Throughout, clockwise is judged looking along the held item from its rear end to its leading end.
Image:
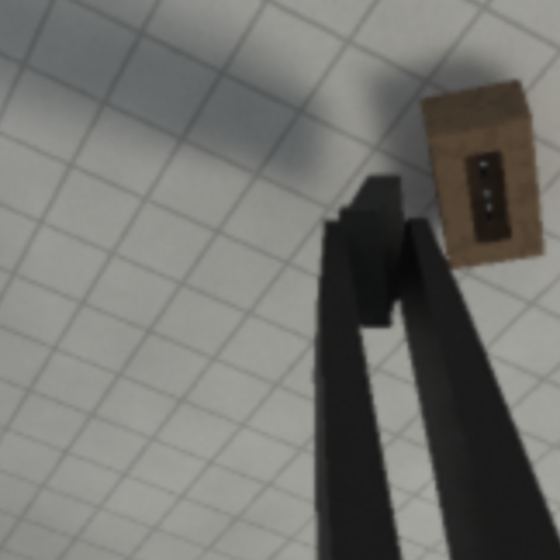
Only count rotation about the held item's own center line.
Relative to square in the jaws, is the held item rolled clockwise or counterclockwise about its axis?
Counterclockwise
